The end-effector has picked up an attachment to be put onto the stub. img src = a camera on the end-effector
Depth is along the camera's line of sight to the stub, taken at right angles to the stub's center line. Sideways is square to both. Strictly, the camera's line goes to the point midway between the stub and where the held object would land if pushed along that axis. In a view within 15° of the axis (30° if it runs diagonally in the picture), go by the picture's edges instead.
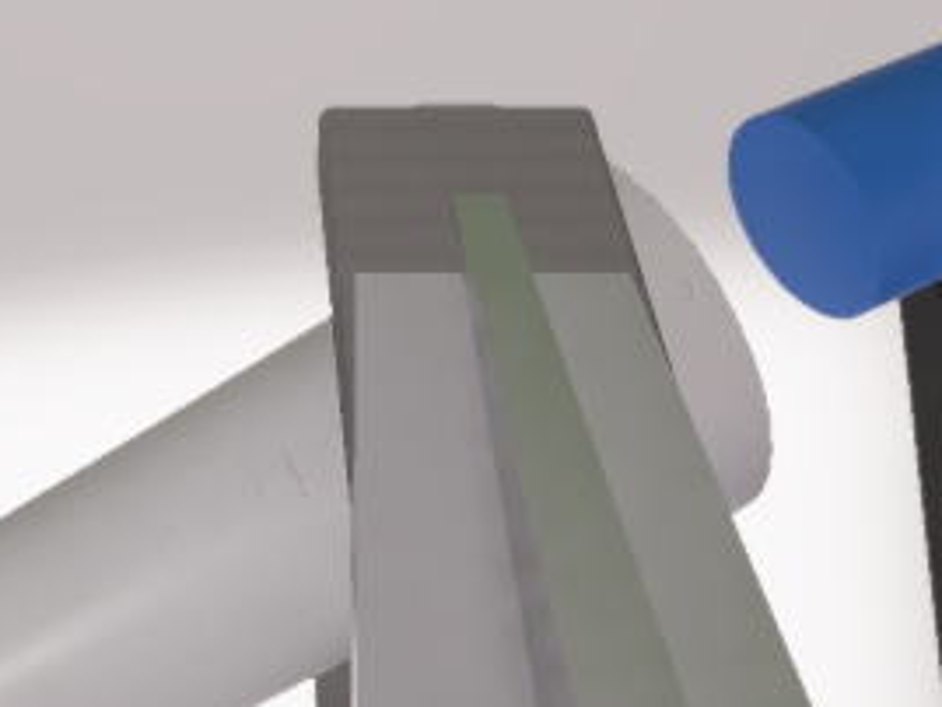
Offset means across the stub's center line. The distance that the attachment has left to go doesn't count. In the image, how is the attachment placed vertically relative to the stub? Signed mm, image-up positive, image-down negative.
-1.7 mm

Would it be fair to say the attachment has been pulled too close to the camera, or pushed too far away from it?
pushed

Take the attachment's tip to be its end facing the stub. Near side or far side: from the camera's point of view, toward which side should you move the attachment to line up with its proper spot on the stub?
Near side

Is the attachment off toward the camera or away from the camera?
away from the camera

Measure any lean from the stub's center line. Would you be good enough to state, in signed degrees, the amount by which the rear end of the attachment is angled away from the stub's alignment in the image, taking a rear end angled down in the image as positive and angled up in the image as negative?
+5°

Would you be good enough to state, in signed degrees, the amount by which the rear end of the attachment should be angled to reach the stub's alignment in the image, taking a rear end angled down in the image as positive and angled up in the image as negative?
-5°

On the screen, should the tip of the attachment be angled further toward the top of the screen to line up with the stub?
No
